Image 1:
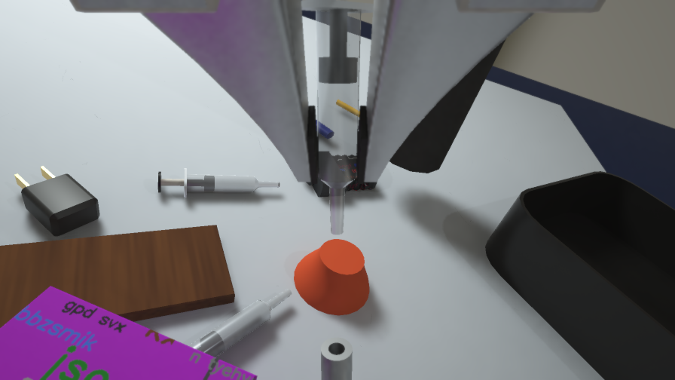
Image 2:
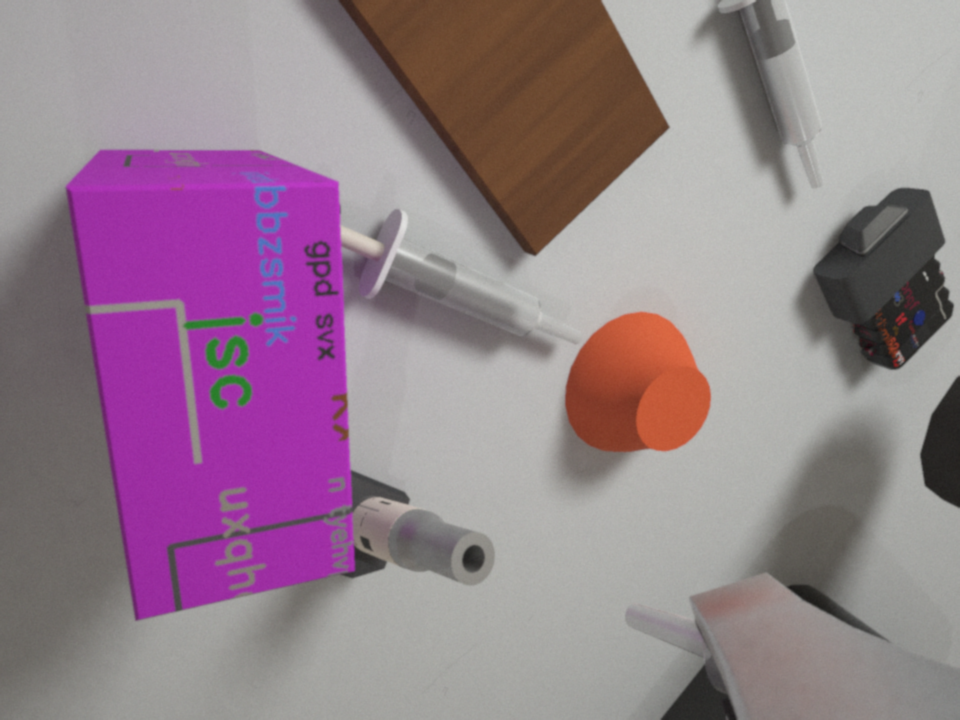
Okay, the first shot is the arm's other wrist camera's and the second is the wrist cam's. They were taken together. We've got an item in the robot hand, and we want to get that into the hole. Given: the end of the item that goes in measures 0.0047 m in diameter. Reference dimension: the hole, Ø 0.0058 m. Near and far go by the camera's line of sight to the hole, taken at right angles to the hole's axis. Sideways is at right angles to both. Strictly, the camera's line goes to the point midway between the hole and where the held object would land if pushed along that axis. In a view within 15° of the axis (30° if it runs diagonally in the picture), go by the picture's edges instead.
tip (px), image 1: [336, 232]
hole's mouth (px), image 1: [336, 348]
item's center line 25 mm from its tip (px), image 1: [337, 152]
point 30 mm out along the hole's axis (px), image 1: [336, 274]
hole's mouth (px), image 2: [473, 558]
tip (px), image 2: [633, 615]
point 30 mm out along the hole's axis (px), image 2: [570, 591]
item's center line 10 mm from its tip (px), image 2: [684, 633]
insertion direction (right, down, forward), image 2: [-0.57, 0.04, 0.82]
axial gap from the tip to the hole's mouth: 45.2 mm
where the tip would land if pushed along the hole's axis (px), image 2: [472, 559]
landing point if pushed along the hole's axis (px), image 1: [336, 349]
